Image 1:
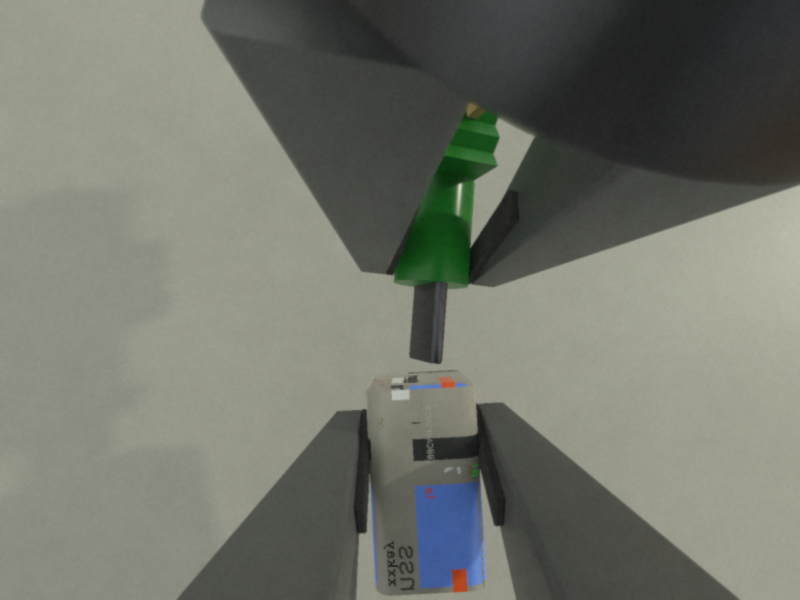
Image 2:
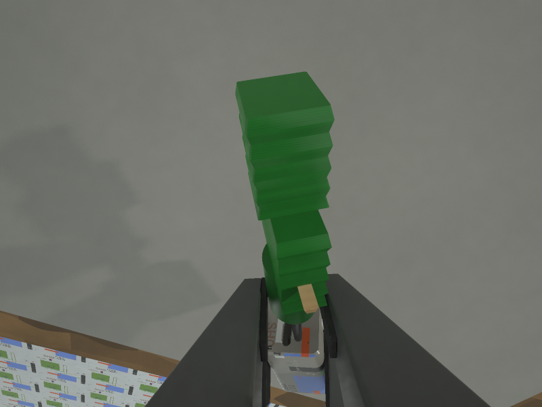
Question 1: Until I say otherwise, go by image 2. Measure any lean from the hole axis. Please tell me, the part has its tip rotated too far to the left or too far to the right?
Too far to the left.
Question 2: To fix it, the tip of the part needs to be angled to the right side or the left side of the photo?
It needs to be angled to the right side.
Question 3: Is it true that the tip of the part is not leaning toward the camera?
Yes
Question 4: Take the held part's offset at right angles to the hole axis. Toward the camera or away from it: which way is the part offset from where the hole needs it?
Toward
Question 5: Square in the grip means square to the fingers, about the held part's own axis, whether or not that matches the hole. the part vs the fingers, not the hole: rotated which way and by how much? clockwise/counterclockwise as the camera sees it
counterclockwise, 9°
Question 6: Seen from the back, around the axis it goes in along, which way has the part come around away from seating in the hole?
Counterclockwise
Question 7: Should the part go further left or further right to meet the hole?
left
